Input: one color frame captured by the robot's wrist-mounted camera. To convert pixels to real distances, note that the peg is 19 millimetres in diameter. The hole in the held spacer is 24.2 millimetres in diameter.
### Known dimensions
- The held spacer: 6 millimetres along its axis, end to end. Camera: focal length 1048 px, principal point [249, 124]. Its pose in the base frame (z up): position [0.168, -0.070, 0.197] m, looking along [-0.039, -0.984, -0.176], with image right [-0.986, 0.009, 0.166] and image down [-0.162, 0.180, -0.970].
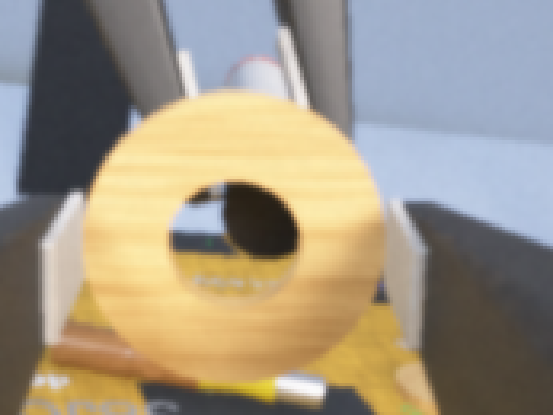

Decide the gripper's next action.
Swing the held spacer's rear end 2° towards the camera, pivoting on its leading end. Shift the held spacer 6.8 mm right. Then slide it straight on.

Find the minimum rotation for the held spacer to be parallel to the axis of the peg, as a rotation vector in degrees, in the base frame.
[2, 0, -1]

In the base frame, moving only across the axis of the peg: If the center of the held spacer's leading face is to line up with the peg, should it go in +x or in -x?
-x

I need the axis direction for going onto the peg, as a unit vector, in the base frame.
[0.00, -1.00, 0.01]

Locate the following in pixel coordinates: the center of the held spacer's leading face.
[234, 234]

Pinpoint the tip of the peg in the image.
[269, 214]

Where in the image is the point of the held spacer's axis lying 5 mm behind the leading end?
[234, 244]

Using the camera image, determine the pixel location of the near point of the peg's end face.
[267, 167]

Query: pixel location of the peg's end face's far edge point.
[271, 260]

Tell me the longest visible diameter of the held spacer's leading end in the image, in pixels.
295 px

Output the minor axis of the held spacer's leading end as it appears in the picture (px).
277 px

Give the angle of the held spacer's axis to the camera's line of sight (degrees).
19°

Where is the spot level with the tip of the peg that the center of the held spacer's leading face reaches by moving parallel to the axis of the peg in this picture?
[234, 216]

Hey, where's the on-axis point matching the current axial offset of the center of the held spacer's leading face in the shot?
[271, 232]
